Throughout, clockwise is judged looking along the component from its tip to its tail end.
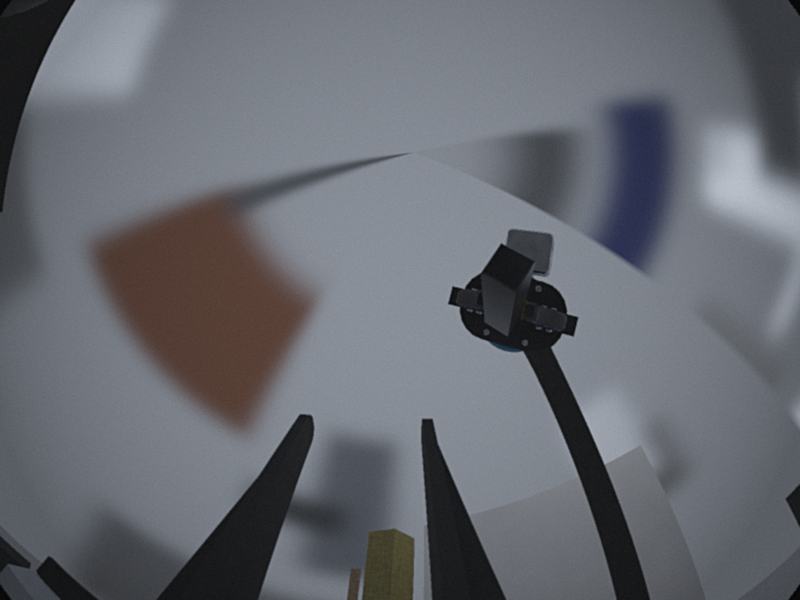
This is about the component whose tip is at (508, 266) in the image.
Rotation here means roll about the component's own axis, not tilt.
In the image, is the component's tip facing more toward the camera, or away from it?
Toward

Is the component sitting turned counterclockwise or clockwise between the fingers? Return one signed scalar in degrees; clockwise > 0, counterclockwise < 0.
17
